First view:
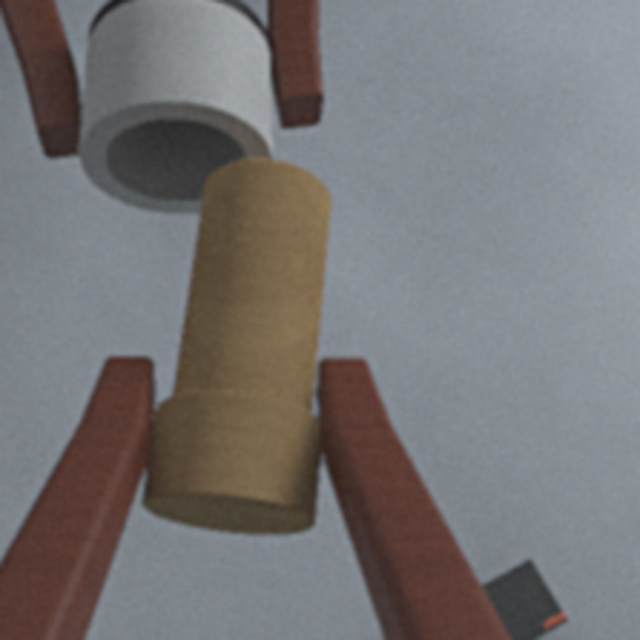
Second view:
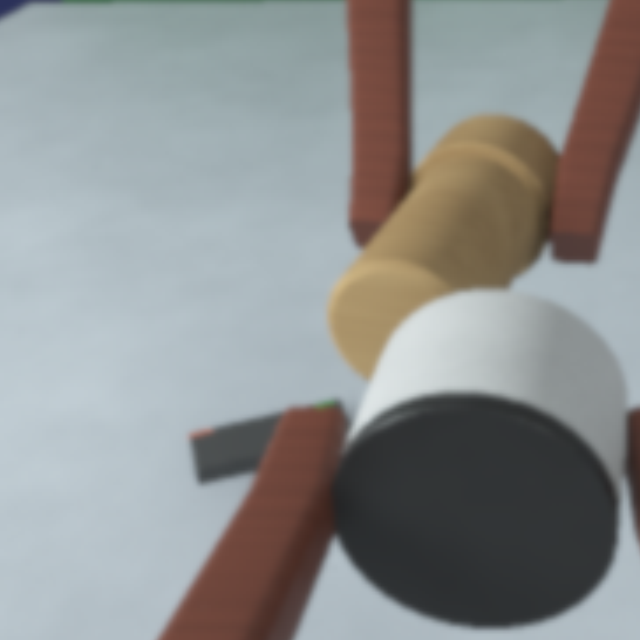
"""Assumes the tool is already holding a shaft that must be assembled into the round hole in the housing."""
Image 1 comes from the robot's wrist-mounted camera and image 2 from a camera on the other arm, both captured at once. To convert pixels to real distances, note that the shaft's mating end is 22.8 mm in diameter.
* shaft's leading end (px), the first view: x=268, y=190
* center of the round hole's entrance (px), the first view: x=176, y=162
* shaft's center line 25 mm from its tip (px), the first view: x=252, y=317
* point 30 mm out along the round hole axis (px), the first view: x=172, y=307
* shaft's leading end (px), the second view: x=396, y=333
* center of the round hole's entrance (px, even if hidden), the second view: x=501, y=399
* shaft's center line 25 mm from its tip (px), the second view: x=446, y=260
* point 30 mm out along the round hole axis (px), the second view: x=526, y=293
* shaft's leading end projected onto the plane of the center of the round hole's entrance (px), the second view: x=383, y=366
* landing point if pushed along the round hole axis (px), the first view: x=267, y=149
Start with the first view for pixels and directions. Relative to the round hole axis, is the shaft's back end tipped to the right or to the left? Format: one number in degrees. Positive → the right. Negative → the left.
-7
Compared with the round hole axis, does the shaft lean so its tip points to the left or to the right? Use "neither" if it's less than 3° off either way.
right
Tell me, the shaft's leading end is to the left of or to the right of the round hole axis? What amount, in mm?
16.7 mm right
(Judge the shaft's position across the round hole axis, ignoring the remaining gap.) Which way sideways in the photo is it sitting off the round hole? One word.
right
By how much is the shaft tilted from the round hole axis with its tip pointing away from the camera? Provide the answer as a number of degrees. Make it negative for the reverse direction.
-2
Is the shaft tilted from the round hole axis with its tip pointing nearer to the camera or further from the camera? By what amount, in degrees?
2° nearer
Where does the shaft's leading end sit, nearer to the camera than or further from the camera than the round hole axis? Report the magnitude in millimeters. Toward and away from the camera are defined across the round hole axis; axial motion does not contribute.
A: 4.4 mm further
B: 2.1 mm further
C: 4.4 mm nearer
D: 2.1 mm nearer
C
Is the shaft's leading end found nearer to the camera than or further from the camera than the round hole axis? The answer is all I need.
nearer
